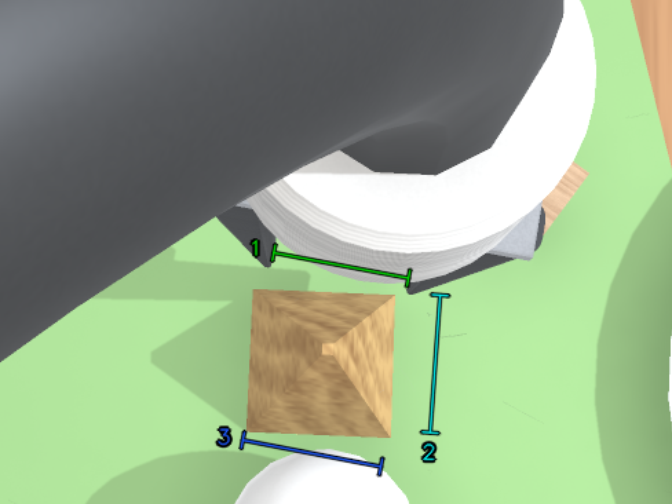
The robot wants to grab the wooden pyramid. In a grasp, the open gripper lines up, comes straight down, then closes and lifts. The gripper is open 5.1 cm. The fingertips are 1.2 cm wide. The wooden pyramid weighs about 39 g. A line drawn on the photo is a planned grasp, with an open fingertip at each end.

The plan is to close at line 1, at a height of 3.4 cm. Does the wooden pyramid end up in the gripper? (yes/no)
no
